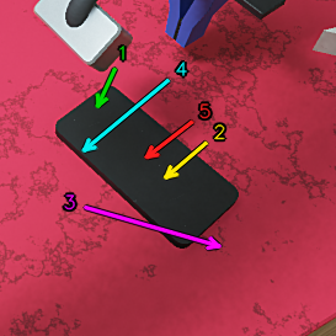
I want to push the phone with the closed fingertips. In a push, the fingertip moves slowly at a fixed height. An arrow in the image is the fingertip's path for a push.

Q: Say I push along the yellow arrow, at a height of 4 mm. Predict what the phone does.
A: It slides, and turns clockwise by about 25° (seen from above).
